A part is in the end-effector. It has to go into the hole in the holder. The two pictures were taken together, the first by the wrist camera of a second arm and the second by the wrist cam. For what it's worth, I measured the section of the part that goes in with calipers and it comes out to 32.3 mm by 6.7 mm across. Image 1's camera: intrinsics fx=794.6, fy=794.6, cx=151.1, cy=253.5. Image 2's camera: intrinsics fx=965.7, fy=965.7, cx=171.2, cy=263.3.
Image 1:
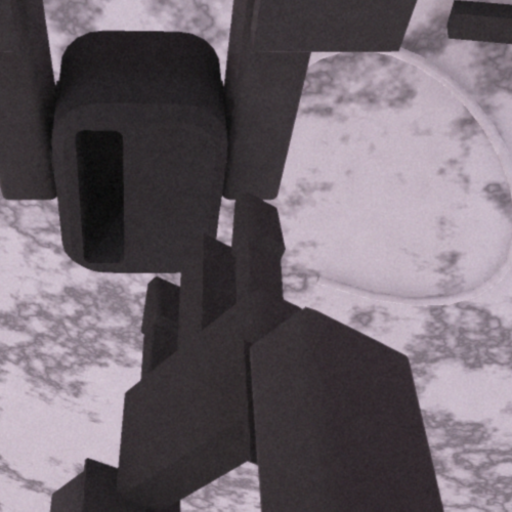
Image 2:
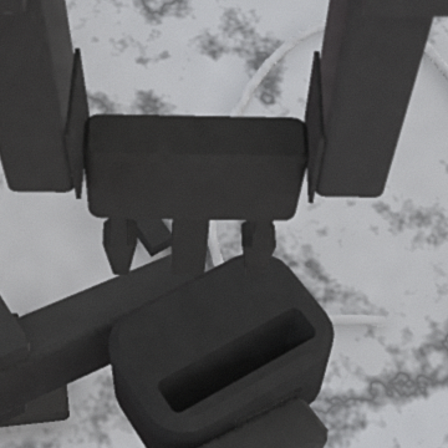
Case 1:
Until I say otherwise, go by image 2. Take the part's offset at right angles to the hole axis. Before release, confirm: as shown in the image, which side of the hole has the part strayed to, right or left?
Left

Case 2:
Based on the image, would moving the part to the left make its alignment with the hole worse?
Yes

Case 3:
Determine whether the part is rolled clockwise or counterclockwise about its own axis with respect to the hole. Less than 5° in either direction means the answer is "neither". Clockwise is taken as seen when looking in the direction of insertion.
clockwise

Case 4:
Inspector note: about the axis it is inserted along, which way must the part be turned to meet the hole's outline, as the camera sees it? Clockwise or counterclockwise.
counterclockwise

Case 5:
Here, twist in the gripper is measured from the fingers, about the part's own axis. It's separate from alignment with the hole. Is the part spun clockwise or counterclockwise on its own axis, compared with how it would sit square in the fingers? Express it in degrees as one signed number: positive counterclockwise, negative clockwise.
2

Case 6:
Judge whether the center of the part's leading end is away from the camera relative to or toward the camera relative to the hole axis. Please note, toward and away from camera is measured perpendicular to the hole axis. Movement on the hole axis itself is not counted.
away

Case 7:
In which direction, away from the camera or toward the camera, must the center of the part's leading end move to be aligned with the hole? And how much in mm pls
toward, 15 mm

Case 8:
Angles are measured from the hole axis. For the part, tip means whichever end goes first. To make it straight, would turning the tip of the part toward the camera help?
Yes

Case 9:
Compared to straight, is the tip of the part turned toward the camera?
No
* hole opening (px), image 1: (101, 202)
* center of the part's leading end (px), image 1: (208, 249)
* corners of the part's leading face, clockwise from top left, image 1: (146, 284), (245, 191), (279, 208), (177, 298)
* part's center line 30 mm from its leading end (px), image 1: (206, 405)
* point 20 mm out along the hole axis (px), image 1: (97, 291)
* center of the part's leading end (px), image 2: (187, 261)
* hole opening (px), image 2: (238, 358)
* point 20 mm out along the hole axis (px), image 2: (243, 305)
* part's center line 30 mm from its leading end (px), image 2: (194, 169)
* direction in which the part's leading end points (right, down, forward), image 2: [-0.02, 0.51, 0.86]
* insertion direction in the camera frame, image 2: [0.01, 0.55, 0.83]
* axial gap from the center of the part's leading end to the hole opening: 11 mm
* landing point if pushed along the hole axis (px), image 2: (187, 290)
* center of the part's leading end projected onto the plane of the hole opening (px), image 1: (205, 203)
